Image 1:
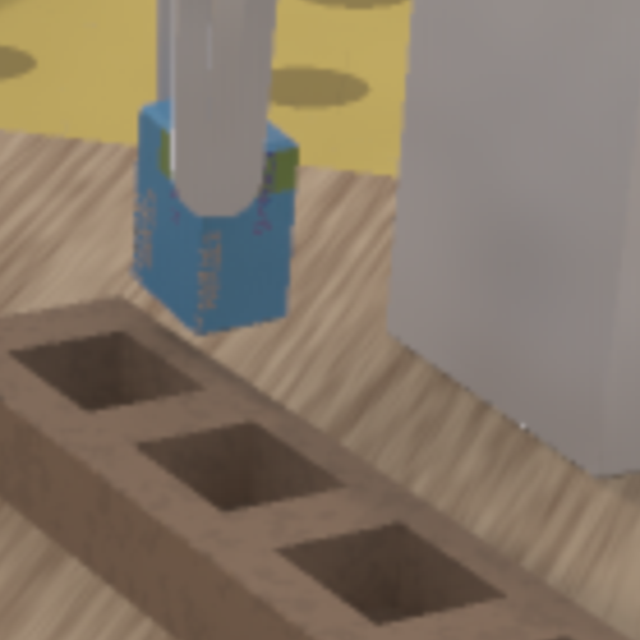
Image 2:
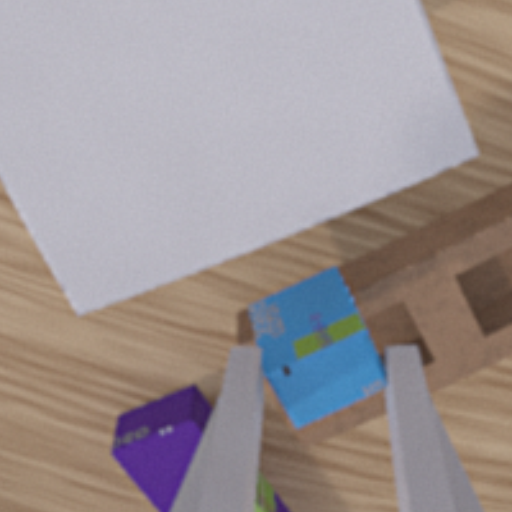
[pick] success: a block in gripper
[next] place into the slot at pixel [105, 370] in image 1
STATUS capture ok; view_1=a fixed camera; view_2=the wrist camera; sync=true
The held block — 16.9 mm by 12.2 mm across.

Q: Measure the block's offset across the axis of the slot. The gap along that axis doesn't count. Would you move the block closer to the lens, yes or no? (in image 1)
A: Yes
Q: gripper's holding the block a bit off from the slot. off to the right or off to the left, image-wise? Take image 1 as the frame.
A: to the right
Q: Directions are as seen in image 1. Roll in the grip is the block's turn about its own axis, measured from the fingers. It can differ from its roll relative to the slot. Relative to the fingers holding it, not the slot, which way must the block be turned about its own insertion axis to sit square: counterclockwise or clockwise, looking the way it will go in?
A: Clockwise
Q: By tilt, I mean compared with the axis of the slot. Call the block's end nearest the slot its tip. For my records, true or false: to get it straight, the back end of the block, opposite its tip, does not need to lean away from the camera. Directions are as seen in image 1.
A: False
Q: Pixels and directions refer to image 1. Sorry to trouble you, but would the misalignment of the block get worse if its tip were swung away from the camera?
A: Yes
